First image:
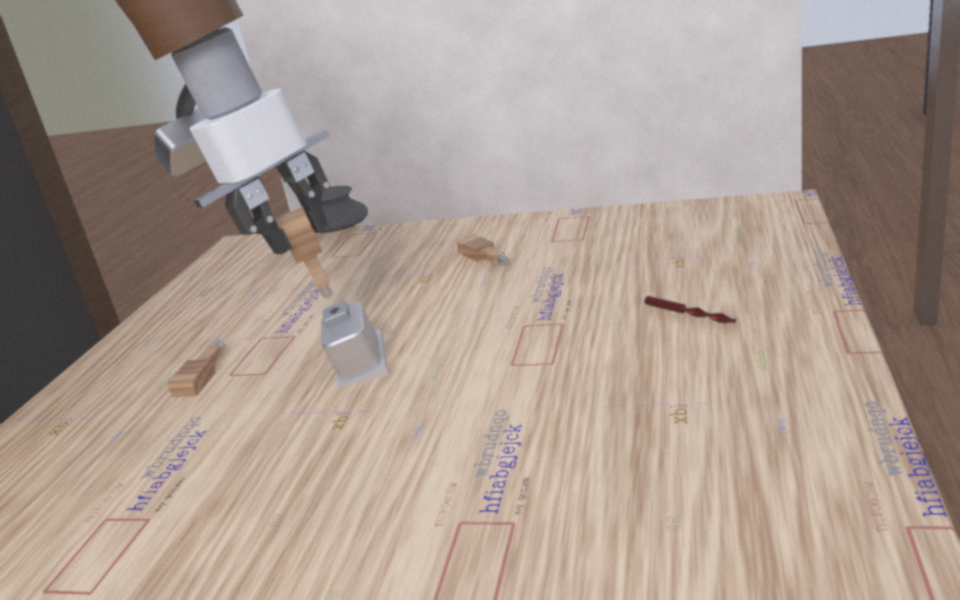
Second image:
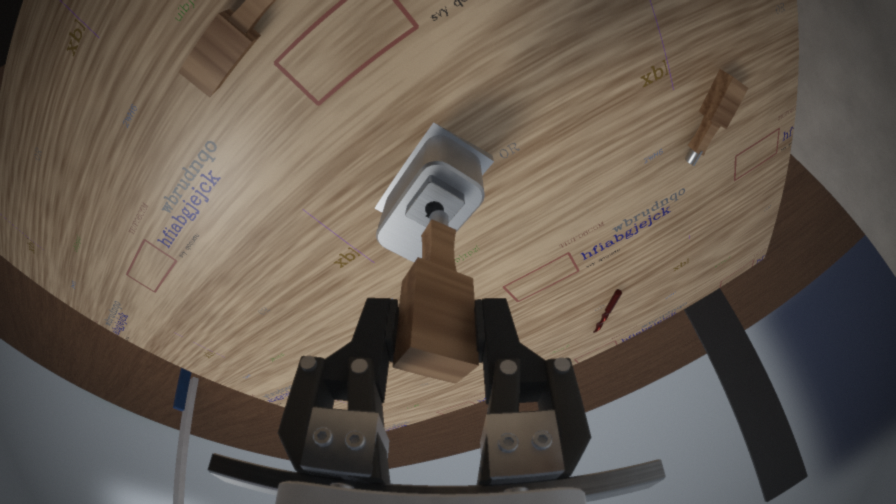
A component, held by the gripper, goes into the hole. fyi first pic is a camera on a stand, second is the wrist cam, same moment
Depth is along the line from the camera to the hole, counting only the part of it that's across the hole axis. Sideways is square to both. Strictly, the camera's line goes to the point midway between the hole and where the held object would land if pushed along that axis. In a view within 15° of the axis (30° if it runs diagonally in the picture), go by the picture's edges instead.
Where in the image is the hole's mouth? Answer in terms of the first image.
(334, 310)
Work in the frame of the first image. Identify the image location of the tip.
(328, 295)
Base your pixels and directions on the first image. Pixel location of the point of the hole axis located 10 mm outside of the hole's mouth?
(328, 300)
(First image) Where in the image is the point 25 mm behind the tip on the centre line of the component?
(315, 268)
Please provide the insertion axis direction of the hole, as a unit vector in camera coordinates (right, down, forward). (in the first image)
[0.35, 0.83, 0.44]
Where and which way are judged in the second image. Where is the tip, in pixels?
(439, 217)
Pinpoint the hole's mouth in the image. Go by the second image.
(434, 209)
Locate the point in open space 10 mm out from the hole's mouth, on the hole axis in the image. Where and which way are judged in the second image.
(433, 221)
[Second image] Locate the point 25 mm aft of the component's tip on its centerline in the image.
(437, 256)
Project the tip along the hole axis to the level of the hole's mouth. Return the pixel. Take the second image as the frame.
(440, 203)
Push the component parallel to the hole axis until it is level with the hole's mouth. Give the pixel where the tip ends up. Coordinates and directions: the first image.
(334, 307)
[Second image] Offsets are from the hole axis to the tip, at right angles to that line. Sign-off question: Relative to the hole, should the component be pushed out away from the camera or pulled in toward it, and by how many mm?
Out away from the camera, 3.8 mm
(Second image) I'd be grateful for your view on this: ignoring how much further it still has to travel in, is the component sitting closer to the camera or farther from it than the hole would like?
closer
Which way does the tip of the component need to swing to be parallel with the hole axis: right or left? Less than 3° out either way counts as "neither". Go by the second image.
neither
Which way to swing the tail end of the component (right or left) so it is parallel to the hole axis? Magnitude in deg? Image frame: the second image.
1° left
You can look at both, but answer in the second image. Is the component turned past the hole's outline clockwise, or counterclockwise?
counterclockwise
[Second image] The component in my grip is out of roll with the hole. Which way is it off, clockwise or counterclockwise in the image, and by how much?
Counterclockwise, by 6°.
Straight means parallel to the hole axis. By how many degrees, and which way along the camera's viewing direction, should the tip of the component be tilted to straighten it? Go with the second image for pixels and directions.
2° away from the camera
